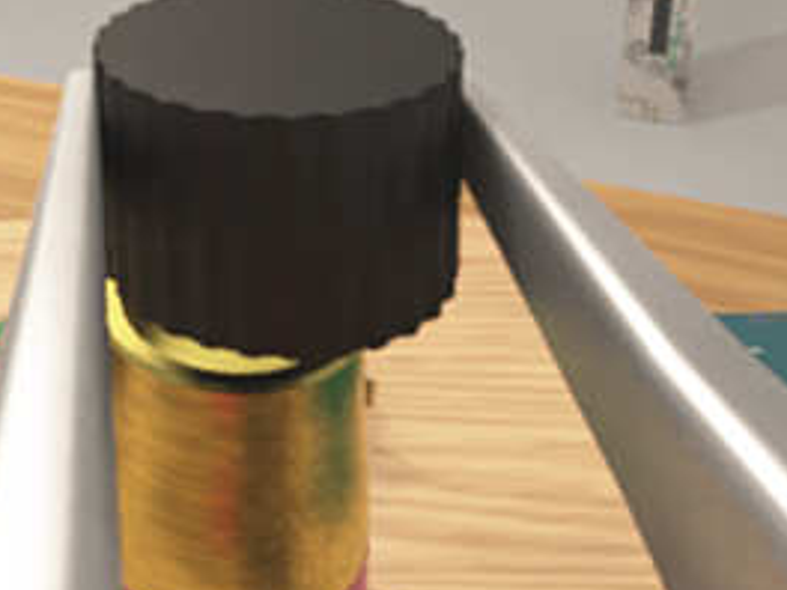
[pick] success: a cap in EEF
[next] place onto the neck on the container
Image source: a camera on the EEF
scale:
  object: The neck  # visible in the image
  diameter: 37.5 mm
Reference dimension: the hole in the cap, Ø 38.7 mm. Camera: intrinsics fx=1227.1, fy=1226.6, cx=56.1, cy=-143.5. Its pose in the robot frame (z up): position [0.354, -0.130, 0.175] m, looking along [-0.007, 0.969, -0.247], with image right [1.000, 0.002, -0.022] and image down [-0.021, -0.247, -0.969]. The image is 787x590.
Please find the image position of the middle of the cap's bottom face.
[276, 253]

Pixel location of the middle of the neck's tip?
[229, 300]

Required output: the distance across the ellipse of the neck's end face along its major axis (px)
262

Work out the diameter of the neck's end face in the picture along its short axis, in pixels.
153

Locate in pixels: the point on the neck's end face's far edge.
[233, 230]

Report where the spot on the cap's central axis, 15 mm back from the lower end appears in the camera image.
[274, 144]

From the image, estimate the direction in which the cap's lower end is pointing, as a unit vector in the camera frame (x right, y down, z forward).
[0.05, 0.97, 0.22]

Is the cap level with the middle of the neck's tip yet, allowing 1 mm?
no

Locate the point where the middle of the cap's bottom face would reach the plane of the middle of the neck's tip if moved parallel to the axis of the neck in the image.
[273, 352]

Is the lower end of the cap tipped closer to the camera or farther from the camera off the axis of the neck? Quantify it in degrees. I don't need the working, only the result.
1.3° closer

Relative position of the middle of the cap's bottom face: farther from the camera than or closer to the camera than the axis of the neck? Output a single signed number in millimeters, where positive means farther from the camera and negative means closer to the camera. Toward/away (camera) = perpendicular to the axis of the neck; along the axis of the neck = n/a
-11

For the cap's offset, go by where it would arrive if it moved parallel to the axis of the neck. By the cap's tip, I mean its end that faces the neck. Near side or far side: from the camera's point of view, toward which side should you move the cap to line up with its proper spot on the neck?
Far side

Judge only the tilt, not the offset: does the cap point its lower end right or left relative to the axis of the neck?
right

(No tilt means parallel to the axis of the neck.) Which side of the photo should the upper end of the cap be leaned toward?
The right.

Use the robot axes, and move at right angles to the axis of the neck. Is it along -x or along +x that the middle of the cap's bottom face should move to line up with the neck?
-x

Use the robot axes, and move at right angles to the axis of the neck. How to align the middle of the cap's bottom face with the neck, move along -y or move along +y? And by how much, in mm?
12 mm +y

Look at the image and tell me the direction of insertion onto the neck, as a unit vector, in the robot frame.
[0.00, 0.00, -1.00]

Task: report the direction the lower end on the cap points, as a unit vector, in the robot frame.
[0.03, -0.03, -1.00]

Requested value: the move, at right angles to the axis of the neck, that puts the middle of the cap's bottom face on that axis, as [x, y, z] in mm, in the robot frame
[-4.2, 11.6, 0.0]
